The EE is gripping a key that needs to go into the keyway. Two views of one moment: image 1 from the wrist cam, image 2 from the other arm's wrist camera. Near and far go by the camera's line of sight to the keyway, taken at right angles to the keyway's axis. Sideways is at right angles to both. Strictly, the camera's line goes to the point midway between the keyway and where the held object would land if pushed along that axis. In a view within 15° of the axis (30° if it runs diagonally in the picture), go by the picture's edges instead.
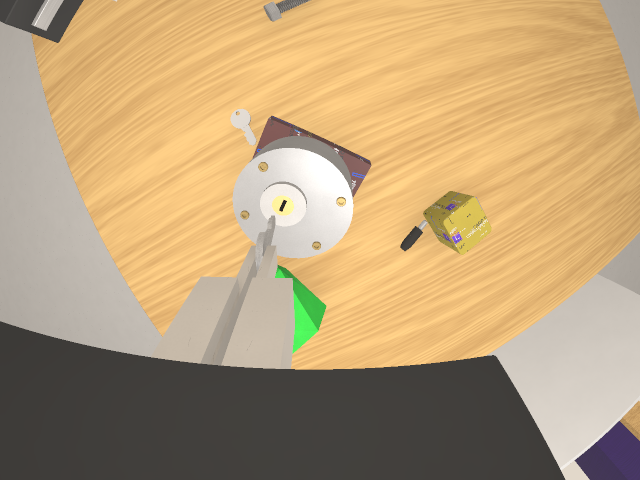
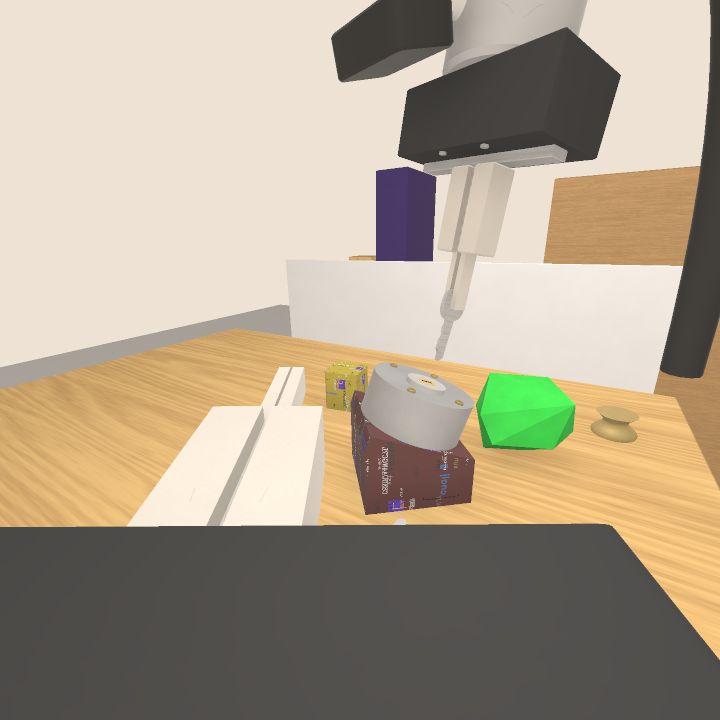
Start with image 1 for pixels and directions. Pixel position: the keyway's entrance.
(282, 205)
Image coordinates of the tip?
(273, 217)
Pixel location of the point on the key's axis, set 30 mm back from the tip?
(266, 243)
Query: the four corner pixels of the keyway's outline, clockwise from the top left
(283, 199), (287, 200), (282, 211), (278, 210)
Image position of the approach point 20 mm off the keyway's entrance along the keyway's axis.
(277, 220)
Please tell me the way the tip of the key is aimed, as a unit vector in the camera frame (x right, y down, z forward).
[-0.02, -0.51, 0.86]
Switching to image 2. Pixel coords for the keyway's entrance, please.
(426, 381)
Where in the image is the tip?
(436, 360)
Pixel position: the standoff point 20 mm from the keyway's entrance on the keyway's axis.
(436, 358)
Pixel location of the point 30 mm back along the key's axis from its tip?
(448, 321)
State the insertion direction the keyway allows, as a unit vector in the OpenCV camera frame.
[-0.31, 0.92, 0.26]
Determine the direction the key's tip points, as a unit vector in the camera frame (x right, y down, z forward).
[-0.24, 0.95, 0.20]
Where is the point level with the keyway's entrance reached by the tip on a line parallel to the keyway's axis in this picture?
(427, 382)
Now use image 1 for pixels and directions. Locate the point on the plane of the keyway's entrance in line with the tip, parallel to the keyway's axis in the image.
(279, 203)
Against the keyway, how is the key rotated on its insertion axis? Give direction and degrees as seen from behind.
Anticlockwise 25°
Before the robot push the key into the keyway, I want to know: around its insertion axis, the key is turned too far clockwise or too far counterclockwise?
Too far counterclockwise
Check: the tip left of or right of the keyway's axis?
left
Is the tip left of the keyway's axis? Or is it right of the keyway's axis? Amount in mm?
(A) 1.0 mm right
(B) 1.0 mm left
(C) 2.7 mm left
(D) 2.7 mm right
C
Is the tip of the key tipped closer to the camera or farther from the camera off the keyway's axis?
farther
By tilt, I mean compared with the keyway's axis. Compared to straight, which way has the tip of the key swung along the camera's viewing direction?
Away from the camera
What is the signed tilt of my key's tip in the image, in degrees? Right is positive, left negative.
-4°
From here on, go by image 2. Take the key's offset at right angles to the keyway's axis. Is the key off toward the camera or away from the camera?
toward the camera
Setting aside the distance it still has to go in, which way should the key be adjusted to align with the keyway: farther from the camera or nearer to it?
Farther
